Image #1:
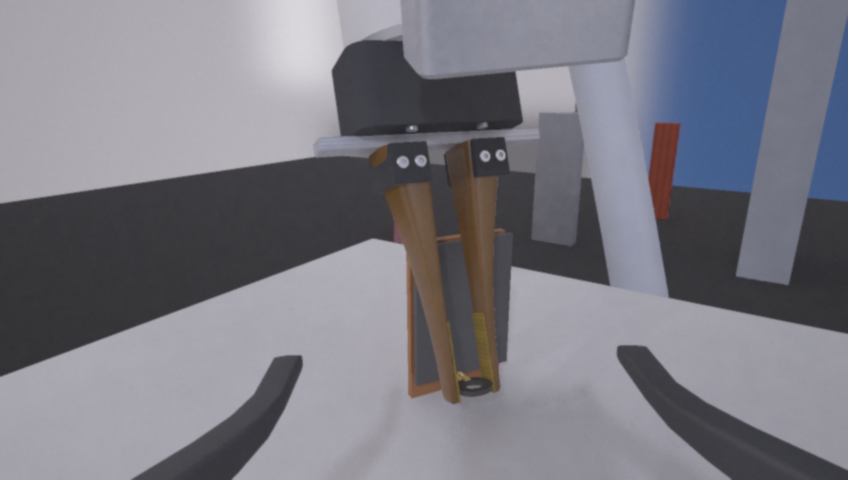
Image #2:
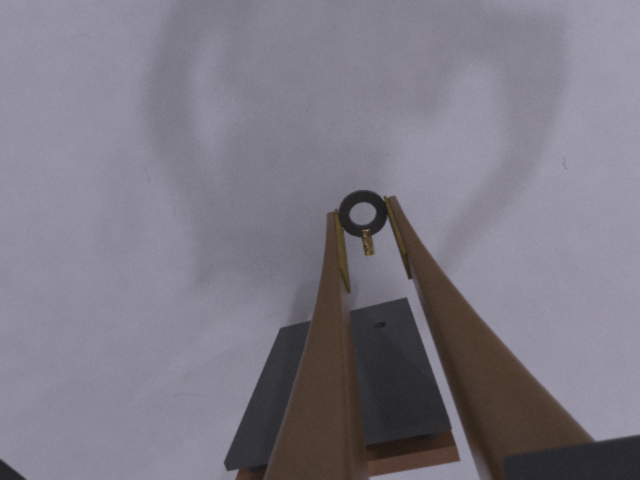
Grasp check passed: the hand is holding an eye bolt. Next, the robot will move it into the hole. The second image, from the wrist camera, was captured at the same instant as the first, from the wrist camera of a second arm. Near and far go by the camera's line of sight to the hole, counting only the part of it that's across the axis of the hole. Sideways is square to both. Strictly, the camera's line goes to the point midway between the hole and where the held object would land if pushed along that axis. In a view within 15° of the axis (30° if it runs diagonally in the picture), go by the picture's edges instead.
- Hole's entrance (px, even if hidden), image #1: (439, 346)
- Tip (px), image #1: (459, 375)
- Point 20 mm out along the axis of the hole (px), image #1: (457, 364)
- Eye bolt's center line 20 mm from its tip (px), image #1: (477, 389)
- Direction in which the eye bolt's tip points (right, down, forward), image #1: [-0.34, -0.05, 0.94]
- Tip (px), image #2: (369, 253)
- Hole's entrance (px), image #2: (379, 324)
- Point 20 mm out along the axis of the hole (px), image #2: (365, 276)
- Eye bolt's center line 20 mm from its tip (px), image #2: (360, 203)
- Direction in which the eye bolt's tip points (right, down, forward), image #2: [0.20, 0.89, 0.42]
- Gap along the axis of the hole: 27.6 mm
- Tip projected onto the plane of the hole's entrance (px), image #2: (388, 321)
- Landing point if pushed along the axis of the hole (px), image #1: (433, 350)

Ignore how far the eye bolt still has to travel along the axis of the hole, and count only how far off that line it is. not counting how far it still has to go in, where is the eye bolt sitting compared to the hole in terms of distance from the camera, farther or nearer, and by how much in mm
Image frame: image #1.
nearer, 1.4 mm

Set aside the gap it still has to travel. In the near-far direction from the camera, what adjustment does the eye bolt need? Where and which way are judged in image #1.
Move it farther from the camera.

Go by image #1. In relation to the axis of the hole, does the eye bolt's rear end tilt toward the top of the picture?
Yes

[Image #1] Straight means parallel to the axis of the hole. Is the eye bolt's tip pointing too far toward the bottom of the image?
Yes

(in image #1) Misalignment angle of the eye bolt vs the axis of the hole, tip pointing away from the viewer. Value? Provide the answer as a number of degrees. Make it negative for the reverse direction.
14

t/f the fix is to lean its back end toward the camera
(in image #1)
false
